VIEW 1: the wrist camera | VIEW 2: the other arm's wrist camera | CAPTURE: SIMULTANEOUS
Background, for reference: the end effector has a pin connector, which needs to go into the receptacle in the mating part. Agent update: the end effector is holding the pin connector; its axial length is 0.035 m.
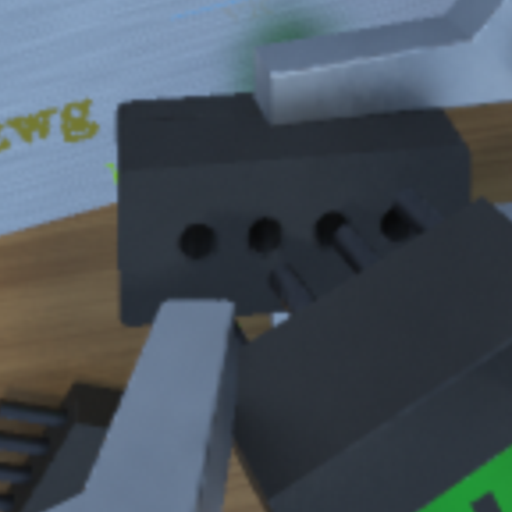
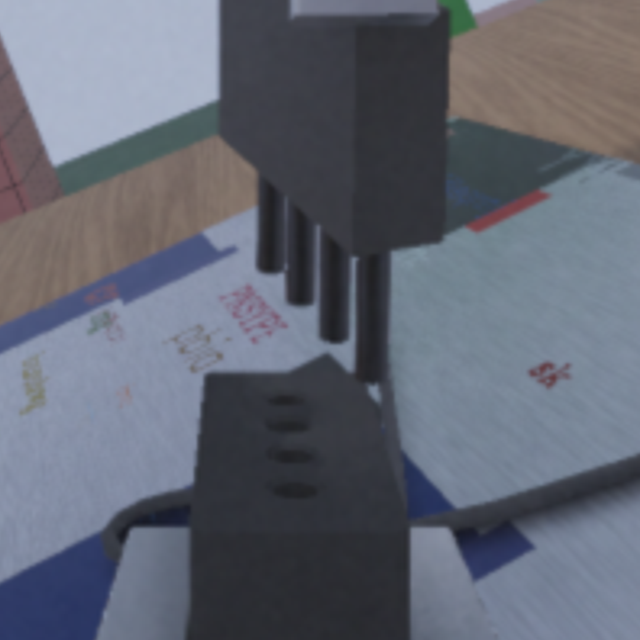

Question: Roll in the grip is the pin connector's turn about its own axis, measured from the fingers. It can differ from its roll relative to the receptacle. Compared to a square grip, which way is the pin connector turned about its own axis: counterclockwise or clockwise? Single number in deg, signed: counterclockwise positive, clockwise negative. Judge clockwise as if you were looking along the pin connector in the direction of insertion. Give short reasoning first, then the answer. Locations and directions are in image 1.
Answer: Across its leading end, its midline runs from (205, 325) to (416, 195)
Square in the fingers, that would run from (196, 281) to (424, 237)
So it's rolled about 22° counterclockwise
Answer: 22
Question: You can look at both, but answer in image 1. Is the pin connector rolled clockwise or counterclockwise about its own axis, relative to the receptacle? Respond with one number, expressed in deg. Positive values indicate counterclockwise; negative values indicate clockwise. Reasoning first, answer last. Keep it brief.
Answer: Across its leading end, its midline runs from (205, 325) to (416, 195)
Matched to the receptacle, that would run from (196, 281) to (424, 237)
So it's rolled about 21° counterclockwise
Answer: 21
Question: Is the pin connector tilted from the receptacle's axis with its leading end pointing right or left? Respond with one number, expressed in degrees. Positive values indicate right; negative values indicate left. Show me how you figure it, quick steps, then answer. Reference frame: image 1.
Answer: Leading end at (313, 258)
30 mm back along its center line: (429, 403)
If it were straight, that would be at (364, 417)
The difference has a component of 67.5 px right
At about 11.3 px/mm, that's 67.5 / 11.3 = 6.0 mm
Its rear end leans asin(6.0 / 30) = 12° that way, so its leading end points left
Answer: -12
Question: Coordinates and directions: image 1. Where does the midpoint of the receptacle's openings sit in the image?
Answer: (299, 234)
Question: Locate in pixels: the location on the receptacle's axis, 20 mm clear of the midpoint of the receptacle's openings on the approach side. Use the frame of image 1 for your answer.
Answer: (325, 321)
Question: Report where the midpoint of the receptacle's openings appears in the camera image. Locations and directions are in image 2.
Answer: (290, 437)
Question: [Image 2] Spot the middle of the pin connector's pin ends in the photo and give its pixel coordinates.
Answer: (316, 317)
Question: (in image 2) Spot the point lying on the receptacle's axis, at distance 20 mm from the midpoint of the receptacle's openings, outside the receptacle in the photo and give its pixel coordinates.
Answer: (289, 232)
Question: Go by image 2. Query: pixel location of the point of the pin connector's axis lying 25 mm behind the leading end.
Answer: (320, 74)
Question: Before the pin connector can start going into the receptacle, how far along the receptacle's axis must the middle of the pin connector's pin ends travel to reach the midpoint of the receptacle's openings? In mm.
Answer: 11.6 mm
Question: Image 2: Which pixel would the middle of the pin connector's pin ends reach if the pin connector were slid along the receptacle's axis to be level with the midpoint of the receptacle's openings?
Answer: (317, 438)
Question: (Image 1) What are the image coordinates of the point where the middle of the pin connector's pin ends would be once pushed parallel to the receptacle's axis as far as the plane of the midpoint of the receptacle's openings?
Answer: (299, 212)
